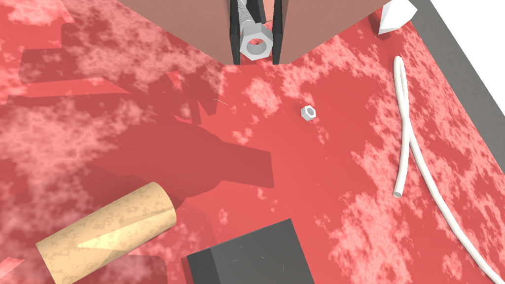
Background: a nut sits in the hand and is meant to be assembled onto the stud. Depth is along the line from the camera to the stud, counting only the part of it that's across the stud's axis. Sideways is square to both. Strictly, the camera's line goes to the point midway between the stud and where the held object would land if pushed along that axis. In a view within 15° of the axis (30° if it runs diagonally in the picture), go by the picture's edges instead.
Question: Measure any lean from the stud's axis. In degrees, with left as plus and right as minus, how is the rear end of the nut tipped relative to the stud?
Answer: +15°
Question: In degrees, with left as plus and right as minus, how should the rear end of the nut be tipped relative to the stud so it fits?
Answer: -15°
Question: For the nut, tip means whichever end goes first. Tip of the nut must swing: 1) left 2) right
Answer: 1
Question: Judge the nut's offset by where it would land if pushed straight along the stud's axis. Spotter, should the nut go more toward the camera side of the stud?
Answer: No
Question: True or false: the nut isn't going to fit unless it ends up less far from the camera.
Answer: False
